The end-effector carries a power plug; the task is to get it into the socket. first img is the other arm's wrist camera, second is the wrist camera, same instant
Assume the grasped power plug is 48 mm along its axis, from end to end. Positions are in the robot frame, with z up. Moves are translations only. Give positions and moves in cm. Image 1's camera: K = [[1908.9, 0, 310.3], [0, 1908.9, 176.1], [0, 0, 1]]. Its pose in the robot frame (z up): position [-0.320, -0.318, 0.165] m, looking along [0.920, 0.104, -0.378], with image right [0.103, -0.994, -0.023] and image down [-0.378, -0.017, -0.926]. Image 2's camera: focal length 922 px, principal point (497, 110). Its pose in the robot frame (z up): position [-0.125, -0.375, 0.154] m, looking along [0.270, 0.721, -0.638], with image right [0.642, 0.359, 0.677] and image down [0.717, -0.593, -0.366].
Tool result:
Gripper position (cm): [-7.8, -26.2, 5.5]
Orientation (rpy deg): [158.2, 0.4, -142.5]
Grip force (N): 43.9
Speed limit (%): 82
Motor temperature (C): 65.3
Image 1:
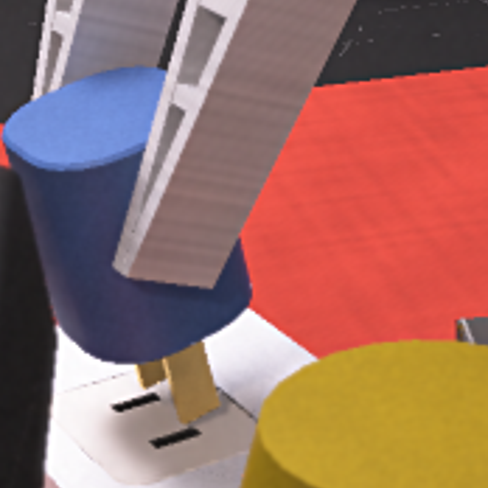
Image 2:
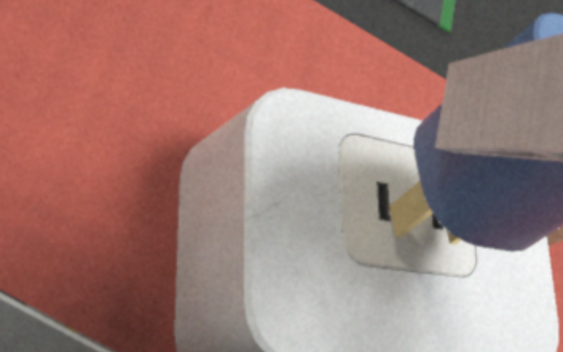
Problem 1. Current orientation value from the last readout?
[158.2, 0.4, -142.5]
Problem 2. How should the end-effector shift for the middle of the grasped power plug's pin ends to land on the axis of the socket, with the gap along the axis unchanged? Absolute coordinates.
[-8.1, -25.9, 5.5]
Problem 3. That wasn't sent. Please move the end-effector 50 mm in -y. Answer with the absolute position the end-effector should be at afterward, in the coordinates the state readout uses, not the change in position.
[-7.8, -31.2, 5.5]
